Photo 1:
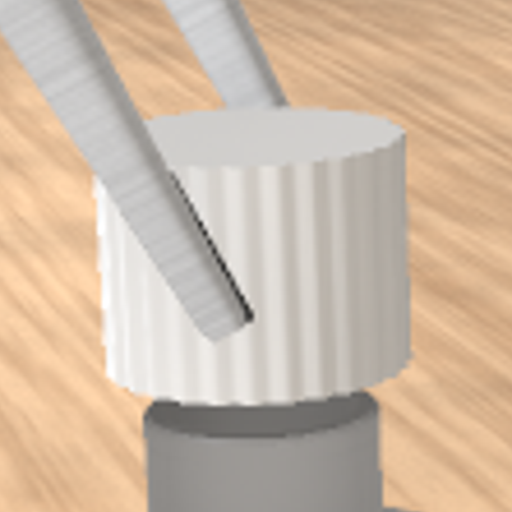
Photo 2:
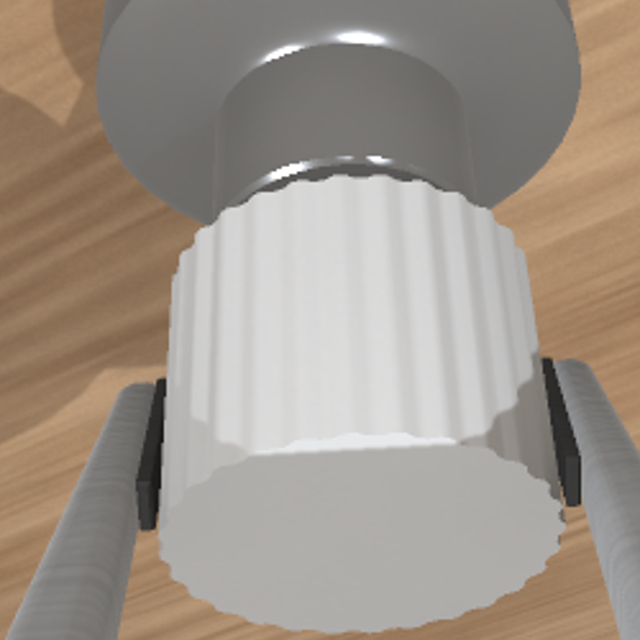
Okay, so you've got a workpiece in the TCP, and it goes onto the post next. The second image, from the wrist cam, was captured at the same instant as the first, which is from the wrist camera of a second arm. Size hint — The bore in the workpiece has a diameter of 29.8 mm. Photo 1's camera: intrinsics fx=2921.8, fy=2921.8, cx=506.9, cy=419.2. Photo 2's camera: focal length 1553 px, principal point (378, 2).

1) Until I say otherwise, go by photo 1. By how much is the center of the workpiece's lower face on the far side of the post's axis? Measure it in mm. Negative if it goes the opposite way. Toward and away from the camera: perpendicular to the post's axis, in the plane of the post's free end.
0
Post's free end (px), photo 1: (261, 405)
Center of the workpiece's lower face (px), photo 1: (259, 362)
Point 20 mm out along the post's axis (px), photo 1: (253, 240)
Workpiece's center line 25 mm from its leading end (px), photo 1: (249, 152)
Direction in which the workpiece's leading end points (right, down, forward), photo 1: [0.02, 0.96, 0.29]
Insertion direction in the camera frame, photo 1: [0.02, 0.96, 0.29]
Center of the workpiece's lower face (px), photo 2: (351, 290)
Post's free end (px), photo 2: (347, 249)
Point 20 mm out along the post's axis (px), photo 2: (354, 420)
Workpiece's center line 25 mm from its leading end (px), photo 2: (361, 521)
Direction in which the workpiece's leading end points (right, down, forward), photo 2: [-0.05, -0.68, 0.73]
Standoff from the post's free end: 5 mm
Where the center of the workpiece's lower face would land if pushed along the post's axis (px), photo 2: (349, 248)
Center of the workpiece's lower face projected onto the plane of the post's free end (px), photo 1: (261, 405)
